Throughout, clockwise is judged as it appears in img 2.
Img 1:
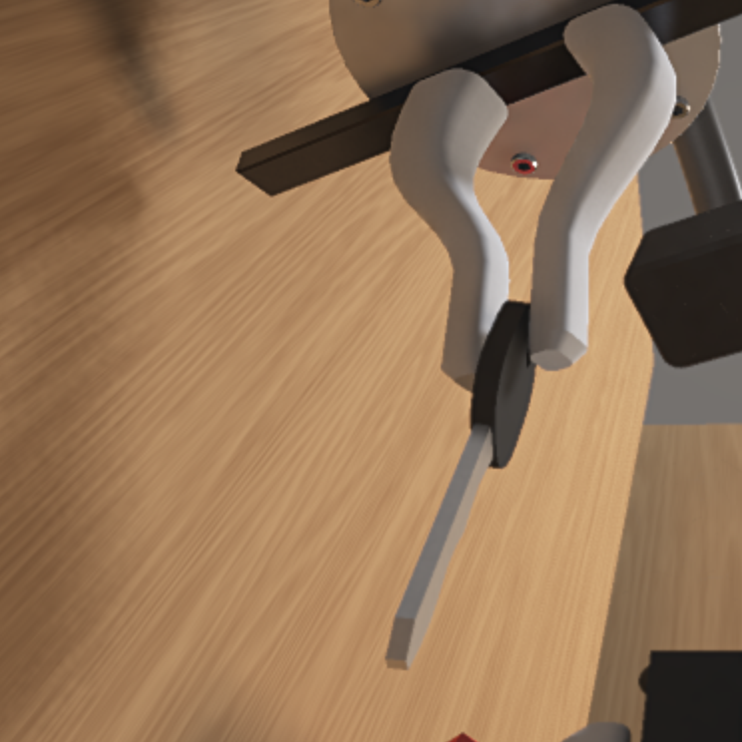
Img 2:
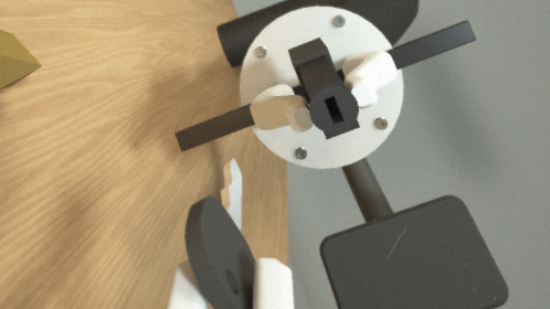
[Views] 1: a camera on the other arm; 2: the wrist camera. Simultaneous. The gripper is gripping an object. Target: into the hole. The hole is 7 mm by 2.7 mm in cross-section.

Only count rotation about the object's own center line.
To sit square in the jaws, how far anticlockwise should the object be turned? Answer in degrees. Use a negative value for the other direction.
-30
